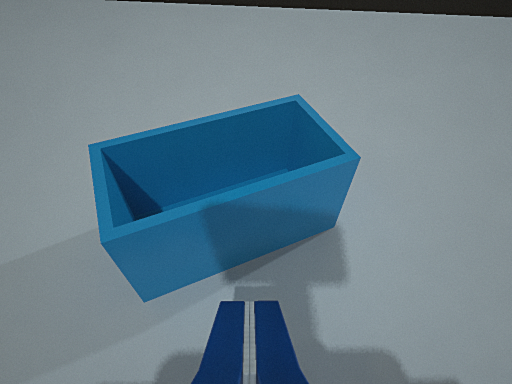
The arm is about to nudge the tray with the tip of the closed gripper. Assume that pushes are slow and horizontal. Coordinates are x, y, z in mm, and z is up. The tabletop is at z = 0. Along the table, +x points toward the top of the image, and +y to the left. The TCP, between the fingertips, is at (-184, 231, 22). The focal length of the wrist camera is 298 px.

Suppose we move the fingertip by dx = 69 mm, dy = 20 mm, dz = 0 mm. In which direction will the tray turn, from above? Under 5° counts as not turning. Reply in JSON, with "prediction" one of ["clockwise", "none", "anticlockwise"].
{"prediction": "clockwise"}
